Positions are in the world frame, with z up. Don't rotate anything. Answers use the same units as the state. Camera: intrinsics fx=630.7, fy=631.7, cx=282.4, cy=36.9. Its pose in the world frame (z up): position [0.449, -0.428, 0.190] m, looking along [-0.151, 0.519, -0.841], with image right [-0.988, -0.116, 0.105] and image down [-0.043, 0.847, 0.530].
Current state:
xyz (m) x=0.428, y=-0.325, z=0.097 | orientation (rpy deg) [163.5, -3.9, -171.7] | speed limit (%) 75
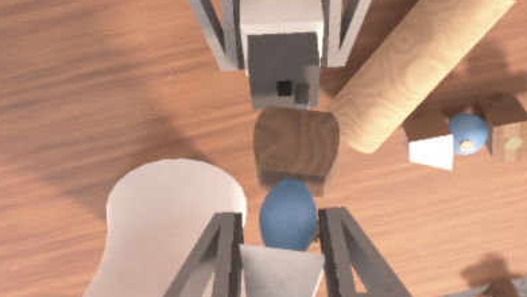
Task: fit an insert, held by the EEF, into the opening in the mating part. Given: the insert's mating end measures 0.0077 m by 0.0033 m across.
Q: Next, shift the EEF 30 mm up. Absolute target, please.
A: x=0.428, y=-0.325, z=0.127
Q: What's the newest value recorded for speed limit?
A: 75%
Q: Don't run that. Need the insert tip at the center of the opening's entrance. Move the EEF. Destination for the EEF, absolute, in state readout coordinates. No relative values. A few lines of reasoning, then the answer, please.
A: Now at x=0.428, y=-0.325, z=0.097
Move by x=0.004, y=0.000, z=0.000
x: 0.428 + 0.004 = 0.432
y: -0.325 + 0.000 = -0.325
z: 0.097 + 0.000 = 0.097
Final answer: x=0.432, y=-0.325, z=0.097
